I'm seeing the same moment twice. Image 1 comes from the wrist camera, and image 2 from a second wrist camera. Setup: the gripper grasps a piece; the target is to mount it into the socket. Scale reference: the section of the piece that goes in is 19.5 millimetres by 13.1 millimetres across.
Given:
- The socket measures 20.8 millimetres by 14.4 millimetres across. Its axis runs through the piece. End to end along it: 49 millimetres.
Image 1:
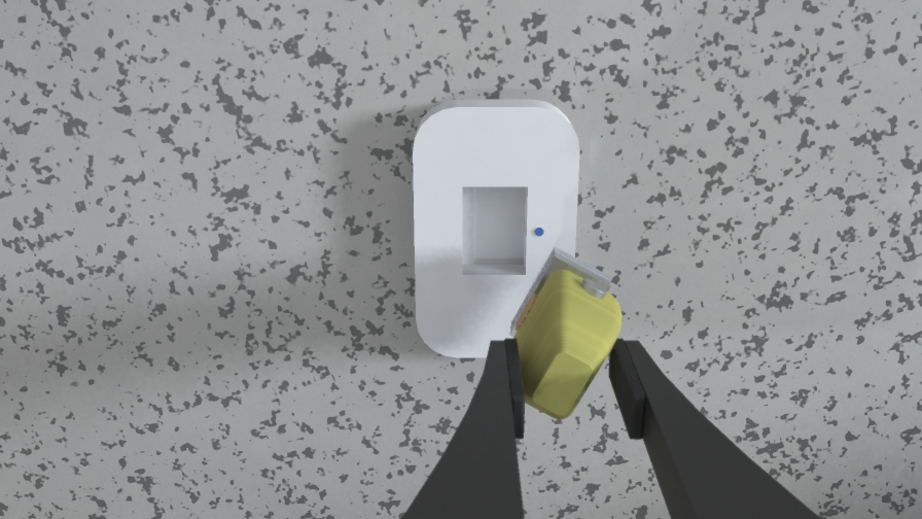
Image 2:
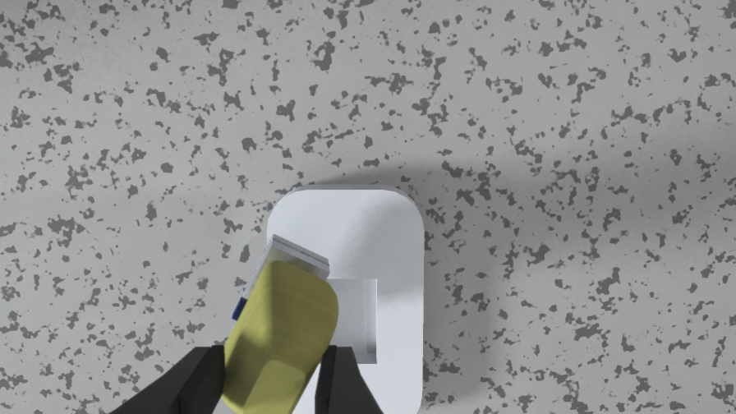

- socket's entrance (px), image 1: x=494, y=231
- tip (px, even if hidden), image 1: x=559, y=297
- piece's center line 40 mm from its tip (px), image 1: x=561, y=363
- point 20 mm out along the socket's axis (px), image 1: x=498, y=261
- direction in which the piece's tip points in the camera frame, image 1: [0.10, -0.25, 0.96]
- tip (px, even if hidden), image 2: x=281, y=283
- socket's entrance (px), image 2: x=346, y=321
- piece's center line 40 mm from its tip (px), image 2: x=275, y=366
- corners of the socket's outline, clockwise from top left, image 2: x=315, y=278, x=377, y=278, x=376, y=363, x=316, y=363
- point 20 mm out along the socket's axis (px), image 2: x=343, y=351
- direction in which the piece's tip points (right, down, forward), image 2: [-0.10, -0.23, 0.97]
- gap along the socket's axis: 10.0 mm
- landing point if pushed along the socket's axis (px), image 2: x=286, y=272
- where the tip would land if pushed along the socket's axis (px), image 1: x=554, y=281
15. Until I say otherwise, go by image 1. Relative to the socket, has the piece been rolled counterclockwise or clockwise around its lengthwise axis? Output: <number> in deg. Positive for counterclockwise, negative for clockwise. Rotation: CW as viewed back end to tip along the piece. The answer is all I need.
-27
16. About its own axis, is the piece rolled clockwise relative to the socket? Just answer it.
yes
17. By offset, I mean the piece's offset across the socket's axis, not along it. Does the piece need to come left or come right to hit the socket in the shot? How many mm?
Left, 11.0 mm
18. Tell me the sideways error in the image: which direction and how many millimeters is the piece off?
Right, 11.0 mm
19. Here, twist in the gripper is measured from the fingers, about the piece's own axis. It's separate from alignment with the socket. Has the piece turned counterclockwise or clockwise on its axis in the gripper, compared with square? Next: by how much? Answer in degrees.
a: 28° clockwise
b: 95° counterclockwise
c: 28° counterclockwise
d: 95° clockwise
a
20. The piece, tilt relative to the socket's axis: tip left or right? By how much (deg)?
right, 4°
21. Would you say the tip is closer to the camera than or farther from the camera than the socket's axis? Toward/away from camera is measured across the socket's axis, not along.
farther
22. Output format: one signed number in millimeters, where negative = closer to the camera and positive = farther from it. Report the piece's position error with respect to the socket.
14.6
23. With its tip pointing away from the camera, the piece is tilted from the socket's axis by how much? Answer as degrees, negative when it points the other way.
6
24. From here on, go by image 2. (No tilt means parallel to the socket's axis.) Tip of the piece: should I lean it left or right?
Right.
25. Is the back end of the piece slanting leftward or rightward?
It slants rightward.
